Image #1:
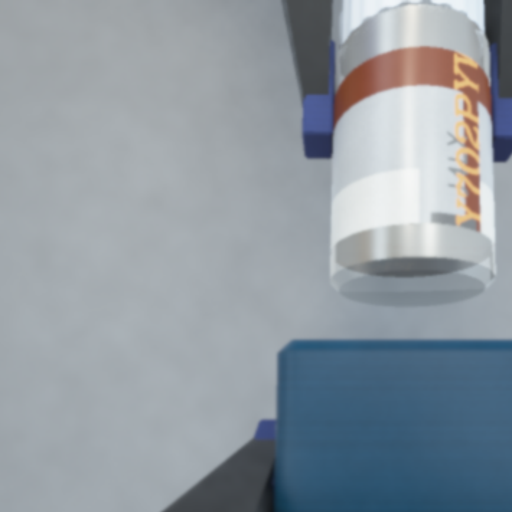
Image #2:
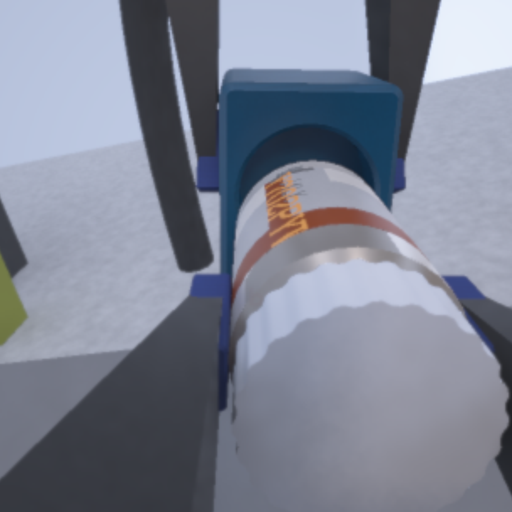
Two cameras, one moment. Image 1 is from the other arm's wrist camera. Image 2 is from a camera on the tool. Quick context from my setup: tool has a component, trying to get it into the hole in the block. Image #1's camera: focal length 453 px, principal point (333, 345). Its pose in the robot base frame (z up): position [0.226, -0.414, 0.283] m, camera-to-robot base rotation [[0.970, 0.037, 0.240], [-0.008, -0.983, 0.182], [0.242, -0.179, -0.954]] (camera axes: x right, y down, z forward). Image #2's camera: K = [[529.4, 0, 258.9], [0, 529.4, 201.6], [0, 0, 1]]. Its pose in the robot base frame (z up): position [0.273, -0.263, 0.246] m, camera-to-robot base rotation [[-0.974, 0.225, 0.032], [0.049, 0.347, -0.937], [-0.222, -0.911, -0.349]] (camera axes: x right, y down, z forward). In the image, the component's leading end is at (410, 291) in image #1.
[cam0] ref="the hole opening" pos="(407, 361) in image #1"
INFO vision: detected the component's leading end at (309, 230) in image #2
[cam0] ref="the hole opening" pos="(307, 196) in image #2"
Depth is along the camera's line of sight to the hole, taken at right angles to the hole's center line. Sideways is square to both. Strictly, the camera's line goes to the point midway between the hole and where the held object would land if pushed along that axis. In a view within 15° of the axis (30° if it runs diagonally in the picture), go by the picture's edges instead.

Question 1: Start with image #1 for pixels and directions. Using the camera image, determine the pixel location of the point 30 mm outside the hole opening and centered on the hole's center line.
(404, 227)
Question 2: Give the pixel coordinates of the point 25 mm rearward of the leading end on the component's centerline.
(410, 187)
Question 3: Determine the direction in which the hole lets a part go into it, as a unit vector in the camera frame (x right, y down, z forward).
[0.00, 0.99, -0.15]
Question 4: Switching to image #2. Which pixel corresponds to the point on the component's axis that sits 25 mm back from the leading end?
(322, 273)
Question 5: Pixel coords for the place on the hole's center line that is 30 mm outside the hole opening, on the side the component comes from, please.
(325, 238)
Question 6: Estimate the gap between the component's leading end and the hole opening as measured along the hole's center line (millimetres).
16.4
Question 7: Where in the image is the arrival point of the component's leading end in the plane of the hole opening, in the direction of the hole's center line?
(301, 208)
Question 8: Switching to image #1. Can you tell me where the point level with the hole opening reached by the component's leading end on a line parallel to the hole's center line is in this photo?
(412, 363)
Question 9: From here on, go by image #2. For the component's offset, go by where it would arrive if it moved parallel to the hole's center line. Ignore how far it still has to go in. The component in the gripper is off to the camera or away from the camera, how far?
Away from the camera, 2.7 mm.
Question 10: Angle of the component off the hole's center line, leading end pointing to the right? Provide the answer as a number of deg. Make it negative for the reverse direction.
1
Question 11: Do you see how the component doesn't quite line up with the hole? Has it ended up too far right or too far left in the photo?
It's ended up too far left.
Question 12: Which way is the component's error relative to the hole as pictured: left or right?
Left
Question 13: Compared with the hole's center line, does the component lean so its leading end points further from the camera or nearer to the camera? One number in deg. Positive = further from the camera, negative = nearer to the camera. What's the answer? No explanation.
1
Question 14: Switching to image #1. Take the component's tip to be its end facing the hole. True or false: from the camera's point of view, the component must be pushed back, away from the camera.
False
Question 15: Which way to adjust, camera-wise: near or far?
Near.
